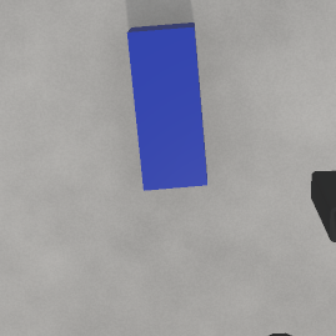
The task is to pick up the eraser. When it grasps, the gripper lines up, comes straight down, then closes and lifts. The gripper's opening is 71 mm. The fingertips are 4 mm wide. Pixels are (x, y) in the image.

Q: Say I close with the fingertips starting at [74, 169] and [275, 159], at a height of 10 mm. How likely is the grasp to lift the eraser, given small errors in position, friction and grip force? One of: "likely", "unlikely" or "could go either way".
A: could go either way
